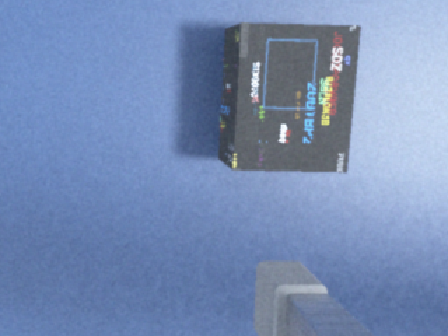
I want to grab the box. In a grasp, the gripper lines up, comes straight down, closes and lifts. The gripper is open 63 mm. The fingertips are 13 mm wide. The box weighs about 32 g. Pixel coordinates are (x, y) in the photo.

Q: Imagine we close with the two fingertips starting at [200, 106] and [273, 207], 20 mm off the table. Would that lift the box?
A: No
